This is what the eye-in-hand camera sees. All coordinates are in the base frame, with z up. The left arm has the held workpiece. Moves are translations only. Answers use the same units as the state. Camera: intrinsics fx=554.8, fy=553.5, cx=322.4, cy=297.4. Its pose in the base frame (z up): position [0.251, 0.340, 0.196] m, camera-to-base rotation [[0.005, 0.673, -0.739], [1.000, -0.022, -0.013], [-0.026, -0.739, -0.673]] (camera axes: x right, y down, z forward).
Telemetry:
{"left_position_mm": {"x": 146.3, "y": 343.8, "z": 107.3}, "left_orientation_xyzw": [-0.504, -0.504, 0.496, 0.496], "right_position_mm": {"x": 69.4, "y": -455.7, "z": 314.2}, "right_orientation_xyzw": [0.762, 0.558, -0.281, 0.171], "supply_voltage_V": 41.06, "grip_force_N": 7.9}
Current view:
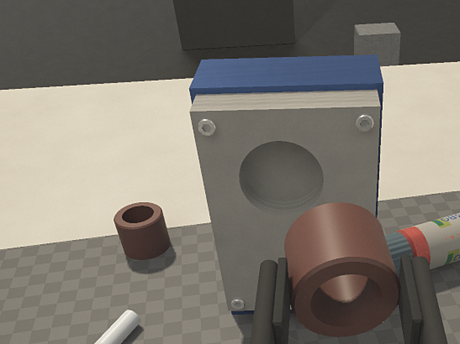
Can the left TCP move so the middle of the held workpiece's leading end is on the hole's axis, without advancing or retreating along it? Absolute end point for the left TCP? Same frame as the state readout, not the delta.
{"x": 146.3, "y": 324.6, "z": 87.5}

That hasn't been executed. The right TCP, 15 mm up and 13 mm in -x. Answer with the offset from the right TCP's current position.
{"x": -13.0, "y": 0.0, "z": 15.0}
